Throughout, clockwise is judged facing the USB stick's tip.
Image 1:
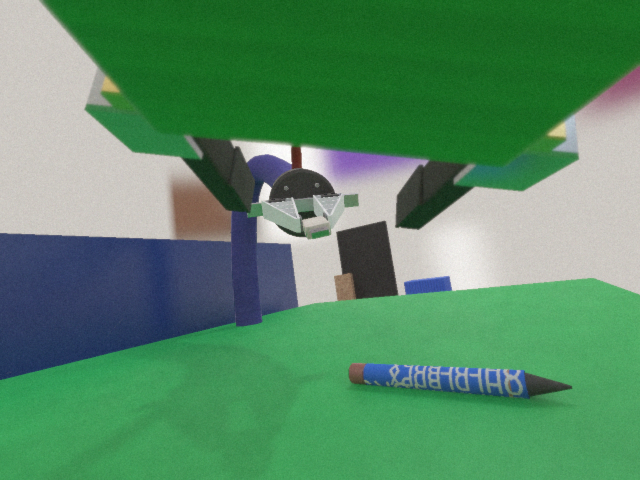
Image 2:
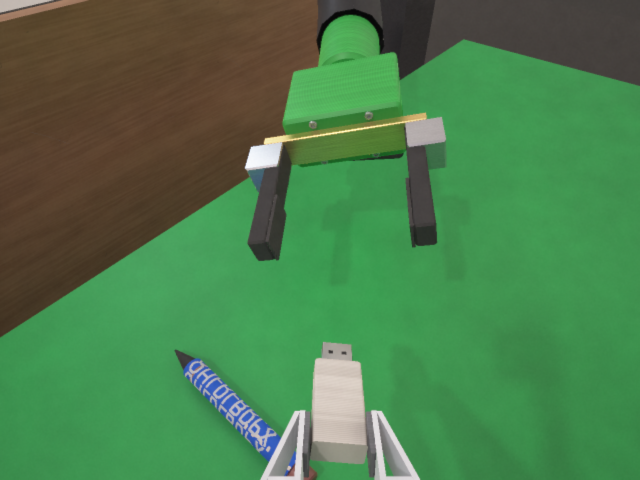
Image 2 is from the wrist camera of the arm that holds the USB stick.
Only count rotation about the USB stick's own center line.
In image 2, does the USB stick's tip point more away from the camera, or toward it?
Away
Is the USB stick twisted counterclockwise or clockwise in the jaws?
Counterclockwise
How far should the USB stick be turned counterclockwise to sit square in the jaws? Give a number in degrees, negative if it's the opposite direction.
-6.5
